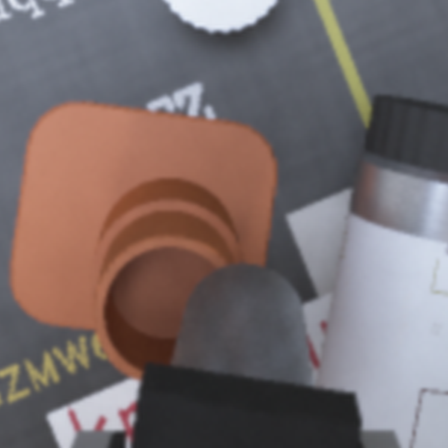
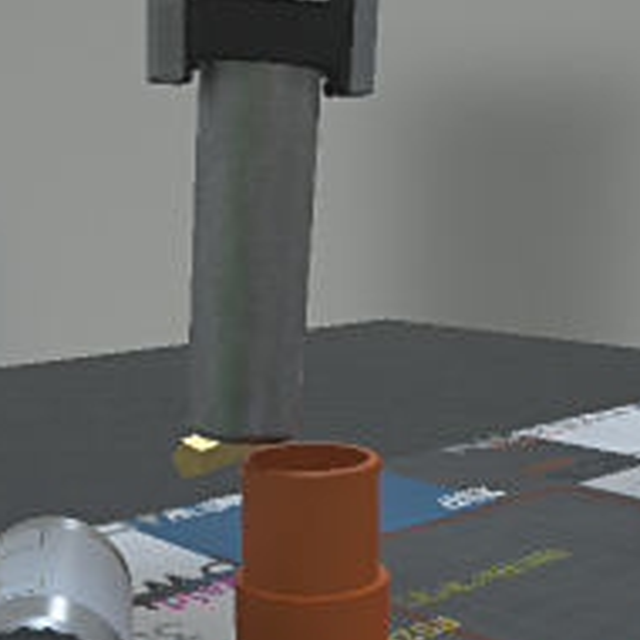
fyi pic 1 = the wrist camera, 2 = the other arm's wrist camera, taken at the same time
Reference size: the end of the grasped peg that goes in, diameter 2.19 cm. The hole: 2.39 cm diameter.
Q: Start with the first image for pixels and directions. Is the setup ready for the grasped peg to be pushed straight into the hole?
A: Not yet. Swing the grasped peg's rear end 4.7° right, pivoting on its tip. Move the grasped peg 13.4 mm left and 2.1 mm to the near side. Then push it straight in.
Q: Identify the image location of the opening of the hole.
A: (168, 311)
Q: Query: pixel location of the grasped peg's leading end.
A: (244, 321)
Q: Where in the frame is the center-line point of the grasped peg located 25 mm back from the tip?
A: (241, 368)
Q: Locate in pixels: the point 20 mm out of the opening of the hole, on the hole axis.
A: (168, 345)
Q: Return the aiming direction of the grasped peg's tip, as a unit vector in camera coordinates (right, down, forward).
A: [0.02, 0.00, 1.00]
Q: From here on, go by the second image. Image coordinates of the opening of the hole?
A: (309, 457)
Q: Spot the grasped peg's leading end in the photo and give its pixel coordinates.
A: (242, 436)
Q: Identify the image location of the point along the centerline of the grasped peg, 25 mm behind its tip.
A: (248, 304)
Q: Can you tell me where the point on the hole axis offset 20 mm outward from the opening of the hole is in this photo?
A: (308, 355)
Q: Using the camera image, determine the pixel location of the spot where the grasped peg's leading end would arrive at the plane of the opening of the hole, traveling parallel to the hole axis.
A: (243, 462)
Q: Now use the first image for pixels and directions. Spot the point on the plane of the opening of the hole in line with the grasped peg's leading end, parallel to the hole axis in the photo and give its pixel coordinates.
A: (242, 313)
